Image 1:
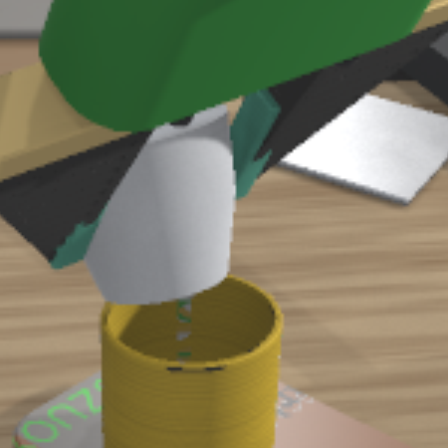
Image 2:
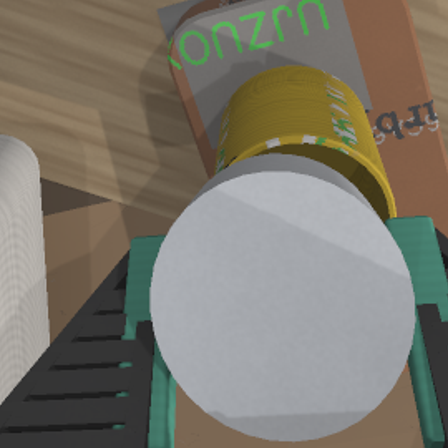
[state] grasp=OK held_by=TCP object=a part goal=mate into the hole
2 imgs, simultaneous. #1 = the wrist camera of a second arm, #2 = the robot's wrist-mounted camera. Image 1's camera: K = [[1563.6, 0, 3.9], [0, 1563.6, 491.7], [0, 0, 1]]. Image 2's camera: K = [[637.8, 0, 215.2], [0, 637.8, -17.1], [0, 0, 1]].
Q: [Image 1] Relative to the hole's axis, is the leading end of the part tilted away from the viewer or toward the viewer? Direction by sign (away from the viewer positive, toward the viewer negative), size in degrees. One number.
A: -15
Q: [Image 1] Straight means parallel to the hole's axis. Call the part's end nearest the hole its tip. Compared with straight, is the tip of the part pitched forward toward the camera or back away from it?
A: The tip is pitched forward toward the camera.
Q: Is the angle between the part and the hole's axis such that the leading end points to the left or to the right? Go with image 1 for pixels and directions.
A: right
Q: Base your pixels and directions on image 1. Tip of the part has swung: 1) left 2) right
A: 2
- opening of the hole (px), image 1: (190, 315)
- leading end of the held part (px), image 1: (164, 282)
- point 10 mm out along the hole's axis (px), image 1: (192, 269)
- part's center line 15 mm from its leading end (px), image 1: (150, 205)
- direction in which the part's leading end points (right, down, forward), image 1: [0.22, 0.90, 0.38]
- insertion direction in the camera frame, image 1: [0.05, 0.78, 0.63]
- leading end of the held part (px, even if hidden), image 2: (281, 227)
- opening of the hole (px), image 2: (301, 220)
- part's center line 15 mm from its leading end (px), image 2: (280, 260)
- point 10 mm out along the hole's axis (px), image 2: (304, 257)
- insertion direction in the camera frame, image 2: [0.07, -0.26, 0.96]
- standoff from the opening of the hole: 7 mm
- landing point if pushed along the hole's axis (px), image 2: (280, 204)
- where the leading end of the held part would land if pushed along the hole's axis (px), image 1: (164, 313)
